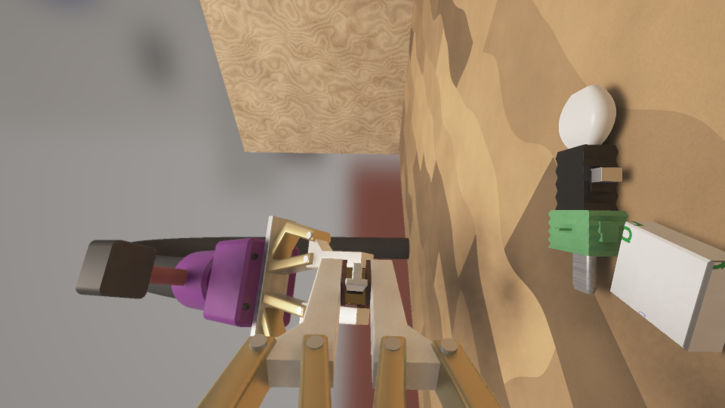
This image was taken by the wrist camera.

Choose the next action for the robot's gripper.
It's lined up and straight, so guide it straight in.
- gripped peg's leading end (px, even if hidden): [355, 283]
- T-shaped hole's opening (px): [355, 285]
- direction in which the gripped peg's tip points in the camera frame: [-0.04, 0.28, 0.96]
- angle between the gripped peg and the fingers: 40°
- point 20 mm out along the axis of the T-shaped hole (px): [355, 283]
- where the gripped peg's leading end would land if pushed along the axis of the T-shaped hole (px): [355, 285]
